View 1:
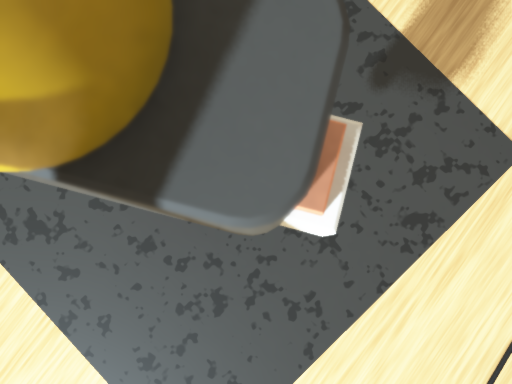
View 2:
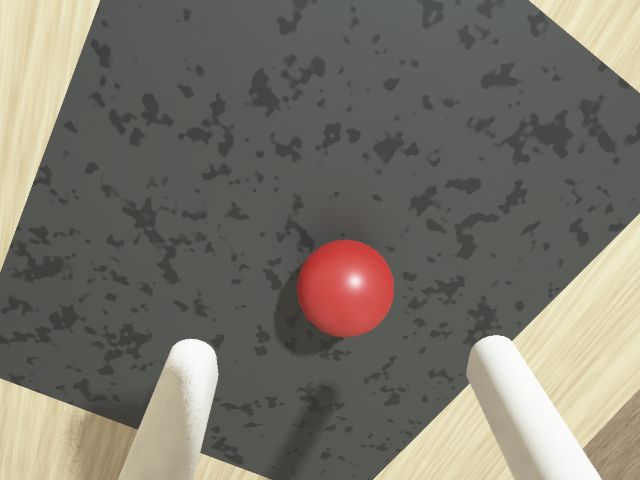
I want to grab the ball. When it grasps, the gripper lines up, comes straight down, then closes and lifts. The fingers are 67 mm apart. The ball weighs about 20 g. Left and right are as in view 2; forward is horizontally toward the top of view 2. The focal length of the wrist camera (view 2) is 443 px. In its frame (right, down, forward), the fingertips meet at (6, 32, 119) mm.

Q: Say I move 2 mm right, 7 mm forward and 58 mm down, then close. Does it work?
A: No
